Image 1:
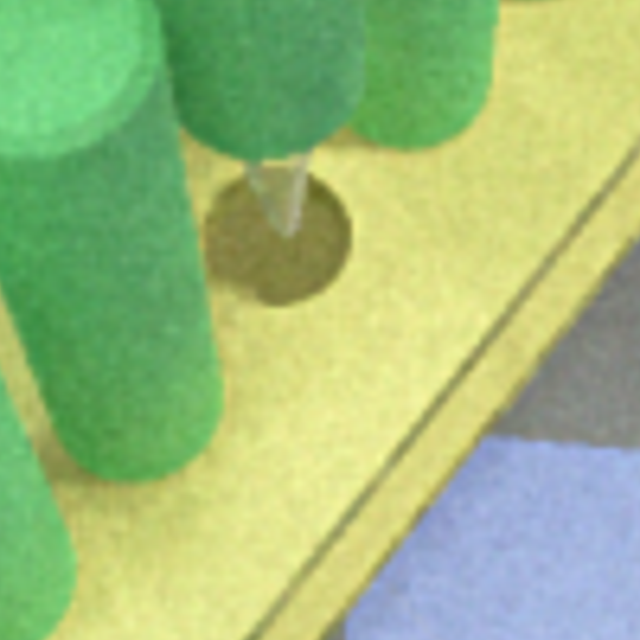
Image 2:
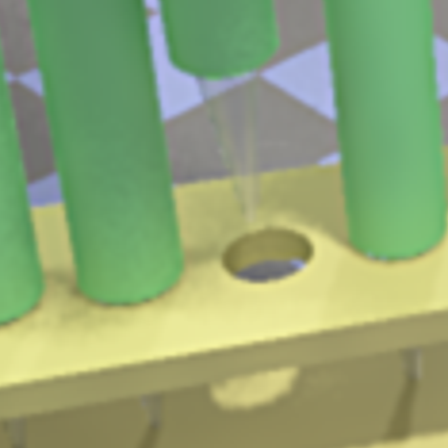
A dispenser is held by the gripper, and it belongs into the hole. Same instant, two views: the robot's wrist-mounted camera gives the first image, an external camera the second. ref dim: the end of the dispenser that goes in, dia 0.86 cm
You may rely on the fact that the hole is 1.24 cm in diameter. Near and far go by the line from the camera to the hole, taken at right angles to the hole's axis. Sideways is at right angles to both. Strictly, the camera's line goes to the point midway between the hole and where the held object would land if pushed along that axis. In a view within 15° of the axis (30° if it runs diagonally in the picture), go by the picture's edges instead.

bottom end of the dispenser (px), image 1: (286, 226)
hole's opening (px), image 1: (276, 235)
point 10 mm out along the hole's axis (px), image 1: (272, 186)
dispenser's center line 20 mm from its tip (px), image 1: (270, 117)
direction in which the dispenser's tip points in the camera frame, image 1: [0.08, 0.45, 0.89]
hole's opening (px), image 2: (267, 255)
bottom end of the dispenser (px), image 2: (250, 217)
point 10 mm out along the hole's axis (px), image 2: (260, 197)
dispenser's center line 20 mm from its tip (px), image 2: (231, 97)
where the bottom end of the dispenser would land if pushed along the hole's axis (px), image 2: (257, 268)
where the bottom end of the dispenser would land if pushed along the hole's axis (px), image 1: (289, 268)
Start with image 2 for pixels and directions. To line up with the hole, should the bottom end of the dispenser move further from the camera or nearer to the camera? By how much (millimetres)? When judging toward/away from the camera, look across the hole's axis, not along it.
further, 2.6 mm
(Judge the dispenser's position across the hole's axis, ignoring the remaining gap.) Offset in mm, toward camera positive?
2.6 mm
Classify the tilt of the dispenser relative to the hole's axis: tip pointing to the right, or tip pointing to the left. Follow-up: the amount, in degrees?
right, 1 deg
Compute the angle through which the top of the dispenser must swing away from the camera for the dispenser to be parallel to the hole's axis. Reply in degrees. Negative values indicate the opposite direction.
-1
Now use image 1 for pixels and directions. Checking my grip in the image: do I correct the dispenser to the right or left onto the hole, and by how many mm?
Left, 0.8 mm
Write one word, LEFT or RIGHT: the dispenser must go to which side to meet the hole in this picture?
LEFT
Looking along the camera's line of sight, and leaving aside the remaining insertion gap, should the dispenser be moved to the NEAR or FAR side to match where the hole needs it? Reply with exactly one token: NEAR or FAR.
FAR
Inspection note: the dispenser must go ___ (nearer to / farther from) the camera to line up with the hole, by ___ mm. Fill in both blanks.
Farther from, 3.0 mm
